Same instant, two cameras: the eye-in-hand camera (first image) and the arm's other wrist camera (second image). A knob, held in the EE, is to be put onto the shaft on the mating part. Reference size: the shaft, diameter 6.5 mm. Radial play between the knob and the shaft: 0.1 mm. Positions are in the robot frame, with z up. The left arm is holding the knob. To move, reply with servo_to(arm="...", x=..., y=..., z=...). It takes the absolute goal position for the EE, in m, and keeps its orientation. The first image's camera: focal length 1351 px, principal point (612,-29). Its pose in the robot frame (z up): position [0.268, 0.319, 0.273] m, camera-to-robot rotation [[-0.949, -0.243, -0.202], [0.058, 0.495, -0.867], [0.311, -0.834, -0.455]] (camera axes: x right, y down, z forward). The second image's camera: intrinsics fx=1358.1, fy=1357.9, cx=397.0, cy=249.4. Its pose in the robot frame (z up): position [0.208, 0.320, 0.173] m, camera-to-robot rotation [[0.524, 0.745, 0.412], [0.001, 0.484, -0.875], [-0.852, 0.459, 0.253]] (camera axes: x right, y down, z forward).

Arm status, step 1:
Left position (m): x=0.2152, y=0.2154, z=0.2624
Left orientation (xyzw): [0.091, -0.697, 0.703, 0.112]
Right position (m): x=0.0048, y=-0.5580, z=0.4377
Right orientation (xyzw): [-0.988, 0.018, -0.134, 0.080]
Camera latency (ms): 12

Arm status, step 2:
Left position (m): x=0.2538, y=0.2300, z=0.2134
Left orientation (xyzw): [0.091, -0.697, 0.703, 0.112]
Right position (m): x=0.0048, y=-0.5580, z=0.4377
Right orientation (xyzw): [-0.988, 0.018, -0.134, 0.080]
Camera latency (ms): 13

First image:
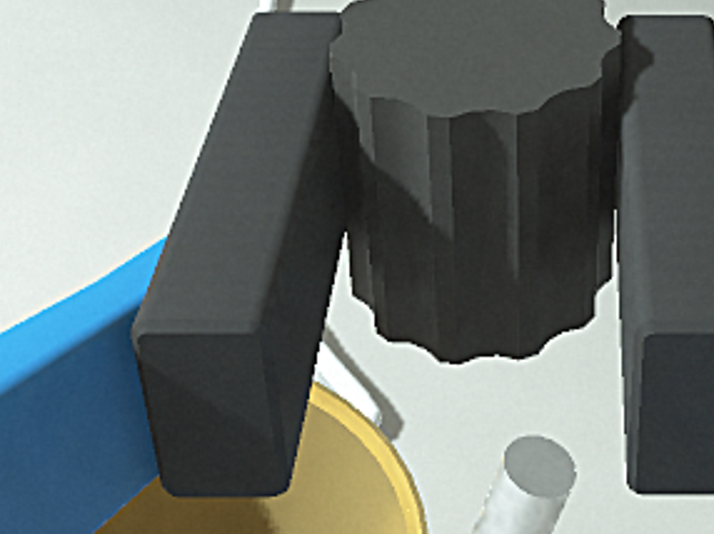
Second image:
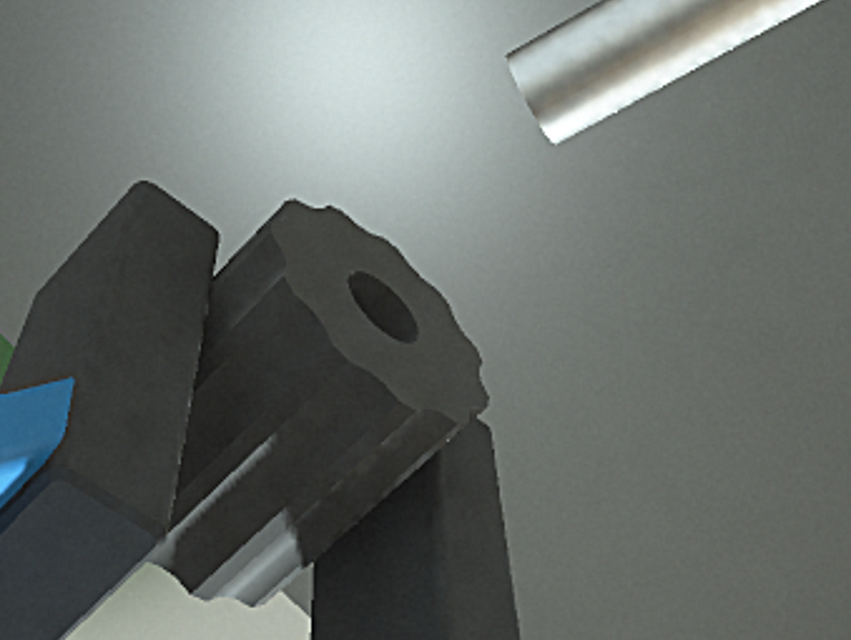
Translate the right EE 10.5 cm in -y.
servo_to(arm="right", x=0.0048, y=-0.6630, z=0.4377)
